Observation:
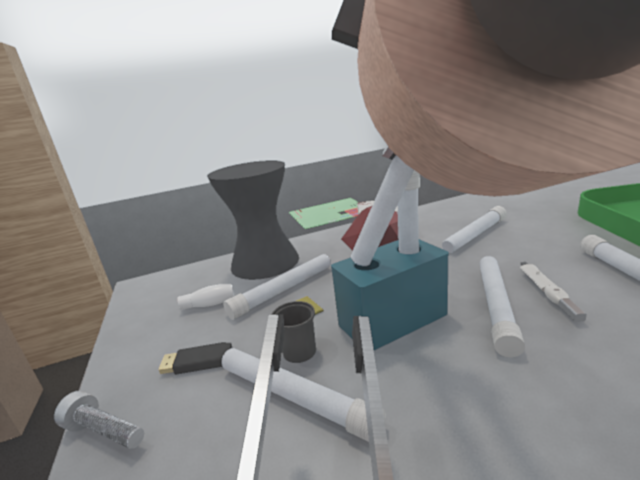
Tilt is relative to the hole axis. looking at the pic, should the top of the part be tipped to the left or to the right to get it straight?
left
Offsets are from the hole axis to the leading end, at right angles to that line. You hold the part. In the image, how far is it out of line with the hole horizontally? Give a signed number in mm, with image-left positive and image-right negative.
+4.1 mm
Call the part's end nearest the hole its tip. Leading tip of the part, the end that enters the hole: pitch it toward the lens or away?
Toward the lens
